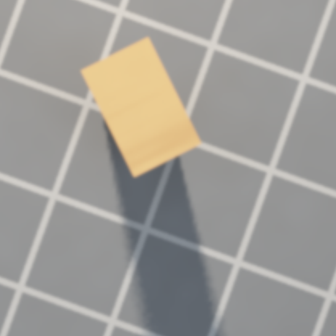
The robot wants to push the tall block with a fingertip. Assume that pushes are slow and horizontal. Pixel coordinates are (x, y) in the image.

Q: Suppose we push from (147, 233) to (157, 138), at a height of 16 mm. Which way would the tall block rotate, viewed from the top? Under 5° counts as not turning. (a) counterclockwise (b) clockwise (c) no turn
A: a
